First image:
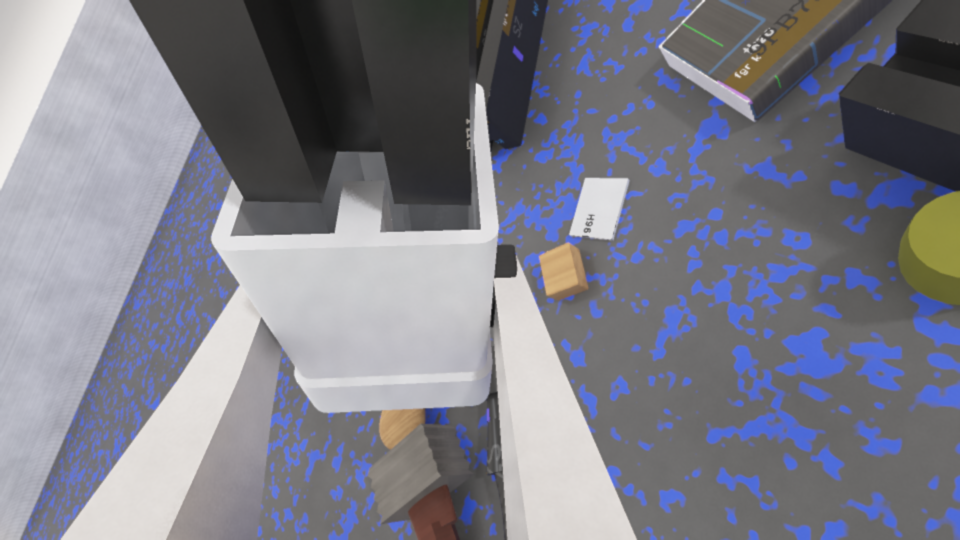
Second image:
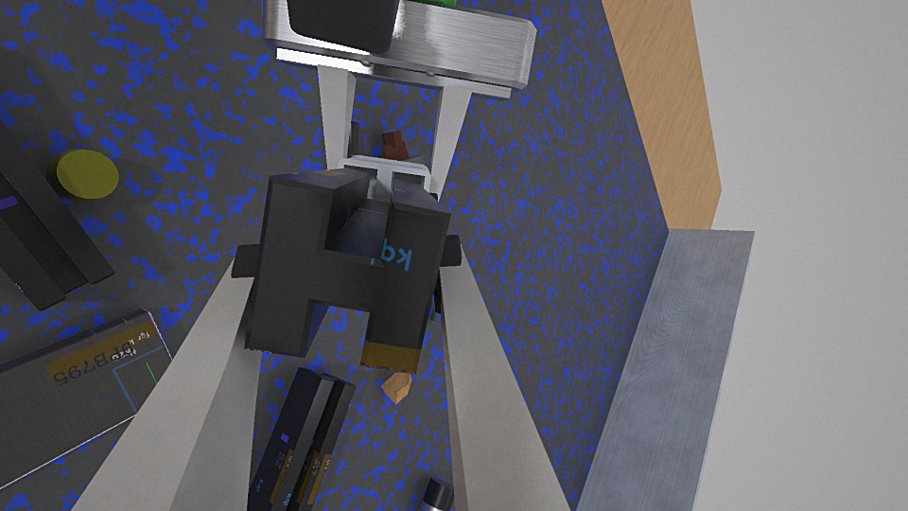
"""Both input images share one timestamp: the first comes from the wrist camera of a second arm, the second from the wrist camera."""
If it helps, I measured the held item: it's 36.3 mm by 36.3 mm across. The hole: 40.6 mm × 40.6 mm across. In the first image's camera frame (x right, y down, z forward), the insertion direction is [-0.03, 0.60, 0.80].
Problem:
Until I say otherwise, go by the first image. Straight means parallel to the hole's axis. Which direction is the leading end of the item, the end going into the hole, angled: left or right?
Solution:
right
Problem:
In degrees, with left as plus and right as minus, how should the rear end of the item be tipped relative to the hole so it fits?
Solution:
-2°
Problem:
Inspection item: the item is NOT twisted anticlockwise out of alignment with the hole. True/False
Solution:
True
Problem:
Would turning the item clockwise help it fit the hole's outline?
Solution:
No.
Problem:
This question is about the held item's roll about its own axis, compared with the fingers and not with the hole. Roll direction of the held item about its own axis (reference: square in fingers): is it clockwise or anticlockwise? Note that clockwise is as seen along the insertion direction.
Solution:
Clockwise
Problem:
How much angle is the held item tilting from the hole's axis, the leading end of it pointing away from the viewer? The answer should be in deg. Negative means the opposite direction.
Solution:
1
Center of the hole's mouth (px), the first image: [367, 151]
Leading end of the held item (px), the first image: [376, 135]
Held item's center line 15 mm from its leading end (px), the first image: [359, 59]
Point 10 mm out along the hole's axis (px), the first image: [358, 105]
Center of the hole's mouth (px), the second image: [380, 210]
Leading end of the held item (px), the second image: [376, 211]
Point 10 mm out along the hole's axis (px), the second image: [379, 212]
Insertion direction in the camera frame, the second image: [-0.10, -0.22, 0.97]
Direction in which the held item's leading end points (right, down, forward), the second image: [-0.13, -0.20, 0.97]
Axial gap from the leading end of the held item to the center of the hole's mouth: 3.2 mm
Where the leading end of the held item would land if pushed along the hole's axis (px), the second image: [376, 210]
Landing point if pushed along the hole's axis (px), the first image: [378, 149]
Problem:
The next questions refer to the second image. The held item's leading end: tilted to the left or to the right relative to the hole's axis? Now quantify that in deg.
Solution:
Left, 2°
